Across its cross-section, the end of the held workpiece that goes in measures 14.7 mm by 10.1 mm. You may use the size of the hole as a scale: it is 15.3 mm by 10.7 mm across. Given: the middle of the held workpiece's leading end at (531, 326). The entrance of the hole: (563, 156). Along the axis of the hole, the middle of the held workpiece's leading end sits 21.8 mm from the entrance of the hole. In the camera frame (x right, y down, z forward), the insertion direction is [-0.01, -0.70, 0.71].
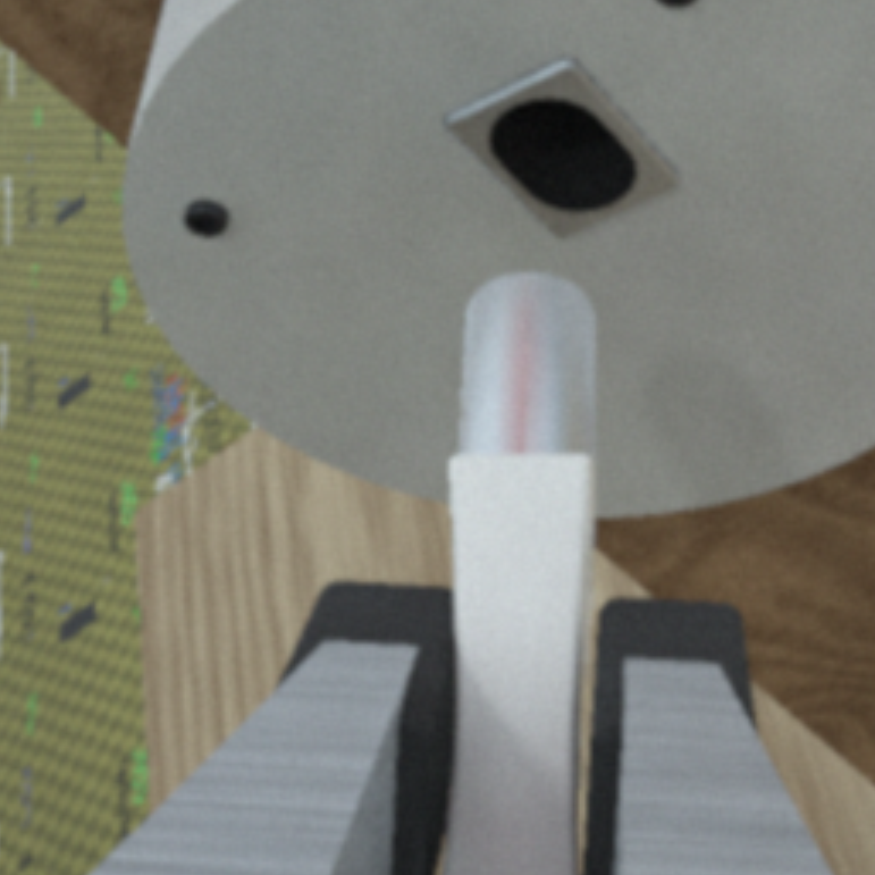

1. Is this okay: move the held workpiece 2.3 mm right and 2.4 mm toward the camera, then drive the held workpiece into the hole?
No. That move goes the wrong way. Tilt the held workpiece's rear end 3° toward the camera, pivoting on its tip. Turn it 33° counterclockwise, as seen from its rear end. Move the held workpiece 2.3 mm right and 2.4 mm away from the camera. Then push it straight in.
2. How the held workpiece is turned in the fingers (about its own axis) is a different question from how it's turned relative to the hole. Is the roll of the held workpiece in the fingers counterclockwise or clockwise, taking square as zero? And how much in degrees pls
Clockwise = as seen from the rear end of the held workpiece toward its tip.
Counterclockwise, 2°
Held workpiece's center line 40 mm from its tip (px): (518, 805)
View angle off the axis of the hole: 45°
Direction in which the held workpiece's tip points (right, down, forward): [-0.02, -0.73, 0.68]
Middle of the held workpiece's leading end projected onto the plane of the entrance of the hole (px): (538, 136)
